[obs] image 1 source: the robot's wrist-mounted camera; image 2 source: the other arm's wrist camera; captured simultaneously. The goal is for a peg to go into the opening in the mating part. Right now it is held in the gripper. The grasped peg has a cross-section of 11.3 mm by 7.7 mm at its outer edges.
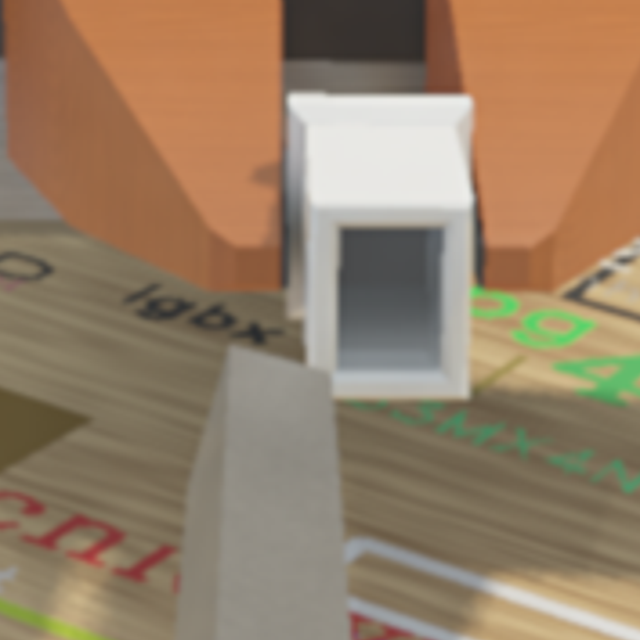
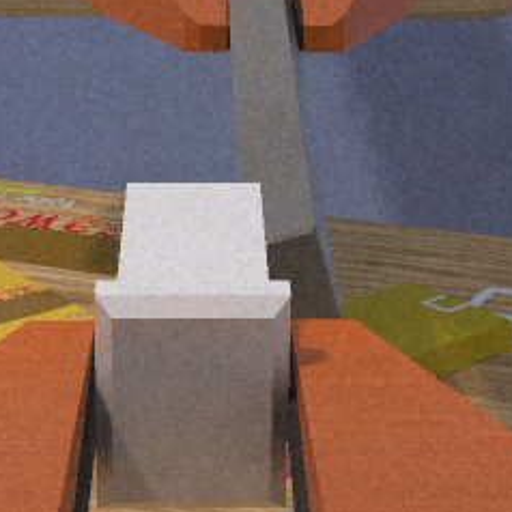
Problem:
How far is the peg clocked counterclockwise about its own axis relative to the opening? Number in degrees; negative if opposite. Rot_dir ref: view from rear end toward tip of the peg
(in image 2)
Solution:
-15.9
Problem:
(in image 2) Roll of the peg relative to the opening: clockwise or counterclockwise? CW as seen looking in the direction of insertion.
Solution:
Clockwise
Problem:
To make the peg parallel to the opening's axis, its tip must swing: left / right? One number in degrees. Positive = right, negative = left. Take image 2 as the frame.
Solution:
0.3
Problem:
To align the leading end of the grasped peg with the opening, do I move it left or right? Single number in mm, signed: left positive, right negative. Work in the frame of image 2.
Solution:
9.4
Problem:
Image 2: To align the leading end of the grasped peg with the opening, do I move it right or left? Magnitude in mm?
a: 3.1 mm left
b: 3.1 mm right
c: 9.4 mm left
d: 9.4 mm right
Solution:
c
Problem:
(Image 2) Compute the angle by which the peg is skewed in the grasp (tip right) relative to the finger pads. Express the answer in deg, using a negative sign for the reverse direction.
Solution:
0.0
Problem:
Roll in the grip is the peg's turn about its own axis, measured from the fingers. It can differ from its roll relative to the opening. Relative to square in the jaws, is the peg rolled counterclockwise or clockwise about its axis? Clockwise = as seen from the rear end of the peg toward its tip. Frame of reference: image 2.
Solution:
Clockwise
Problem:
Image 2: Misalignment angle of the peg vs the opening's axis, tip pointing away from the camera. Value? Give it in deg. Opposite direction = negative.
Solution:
3.3
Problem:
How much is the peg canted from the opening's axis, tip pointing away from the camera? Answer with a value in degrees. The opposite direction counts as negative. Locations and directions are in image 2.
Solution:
3.3
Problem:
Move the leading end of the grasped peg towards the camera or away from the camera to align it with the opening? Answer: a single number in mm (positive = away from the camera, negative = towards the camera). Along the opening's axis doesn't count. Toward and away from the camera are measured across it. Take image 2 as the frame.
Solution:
-7.6
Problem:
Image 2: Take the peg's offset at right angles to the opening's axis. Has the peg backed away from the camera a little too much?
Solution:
Yes
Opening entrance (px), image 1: (390, 302)
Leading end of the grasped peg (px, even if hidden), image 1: (259, 427)
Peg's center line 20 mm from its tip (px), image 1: (258, 512)
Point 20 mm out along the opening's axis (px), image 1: (401, 388)
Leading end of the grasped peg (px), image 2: (291, 285)
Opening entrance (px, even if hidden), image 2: (193, 260)
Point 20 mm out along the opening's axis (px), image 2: (193, 181)
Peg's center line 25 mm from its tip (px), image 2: (280, 180)
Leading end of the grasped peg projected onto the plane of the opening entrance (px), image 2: (296, 326)
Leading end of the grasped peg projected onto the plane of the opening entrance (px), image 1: (259, 386)
